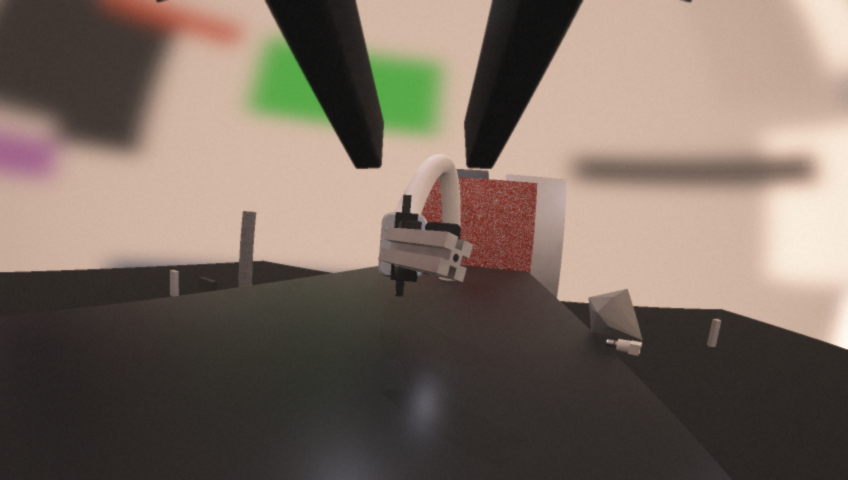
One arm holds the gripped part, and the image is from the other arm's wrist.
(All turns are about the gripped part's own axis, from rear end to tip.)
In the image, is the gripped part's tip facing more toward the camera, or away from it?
toward
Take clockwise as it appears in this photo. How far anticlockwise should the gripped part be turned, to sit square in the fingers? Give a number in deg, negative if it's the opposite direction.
15
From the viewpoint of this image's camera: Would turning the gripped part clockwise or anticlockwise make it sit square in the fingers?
anticlockwise
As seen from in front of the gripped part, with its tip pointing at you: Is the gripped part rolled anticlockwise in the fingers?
no
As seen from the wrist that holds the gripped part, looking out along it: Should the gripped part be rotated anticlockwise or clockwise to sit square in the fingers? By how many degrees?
15° clockwise
